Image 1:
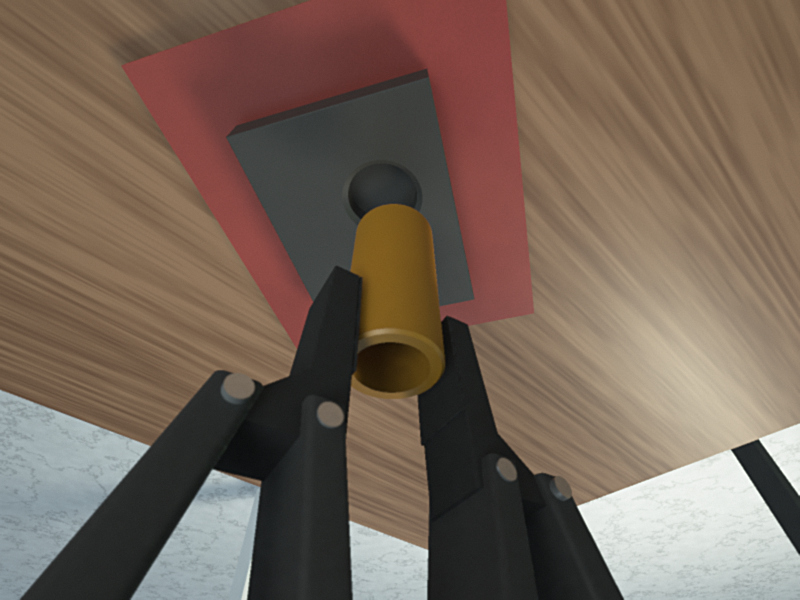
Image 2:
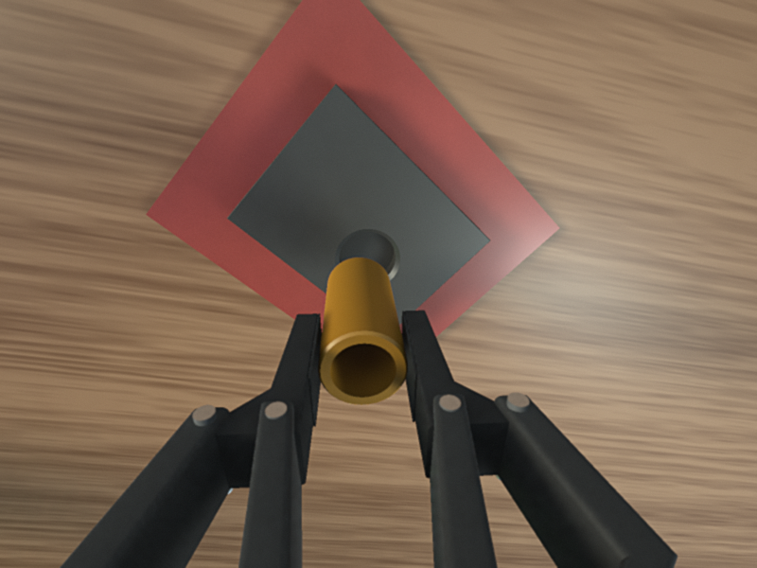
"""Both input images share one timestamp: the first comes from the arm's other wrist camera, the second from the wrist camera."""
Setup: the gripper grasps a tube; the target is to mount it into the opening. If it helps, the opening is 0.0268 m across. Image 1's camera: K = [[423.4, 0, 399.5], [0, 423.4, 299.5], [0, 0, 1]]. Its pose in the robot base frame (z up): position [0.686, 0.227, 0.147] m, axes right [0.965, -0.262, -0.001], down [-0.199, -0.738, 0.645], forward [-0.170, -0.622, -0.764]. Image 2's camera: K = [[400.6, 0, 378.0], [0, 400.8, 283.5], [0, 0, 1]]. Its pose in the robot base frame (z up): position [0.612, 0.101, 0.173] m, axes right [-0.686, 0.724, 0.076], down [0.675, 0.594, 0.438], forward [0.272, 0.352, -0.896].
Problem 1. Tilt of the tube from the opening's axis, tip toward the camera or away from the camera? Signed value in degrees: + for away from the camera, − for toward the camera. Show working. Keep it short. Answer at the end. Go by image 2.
If it were straight, the tube would be seen about 26° from end-on
It's seen about 25° from end-on
Its rear end leans 26 - 25 = 1° toward the camera, so its tip points away from the camera
Final answer: 1
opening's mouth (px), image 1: [382, 199]
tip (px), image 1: [394, 238]
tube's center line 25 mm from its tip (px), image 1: [393, 285]
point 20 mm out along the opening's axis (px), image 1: [380, 225]
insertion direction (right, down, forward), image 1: [0.00, -0.65, 0.76]
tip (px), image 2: [359, 286]
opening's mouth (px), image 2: [367, 260]
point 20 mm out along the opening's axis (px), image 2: [370, 278]
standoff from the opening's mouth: 25.4 mm
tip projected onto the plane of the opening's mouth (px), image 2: [357, 262]
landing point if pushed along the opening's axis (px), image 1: [394, 203]
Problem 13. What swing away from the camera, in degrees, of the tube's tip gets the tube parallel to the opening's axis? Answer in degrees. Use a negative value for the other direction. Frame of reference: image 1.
1
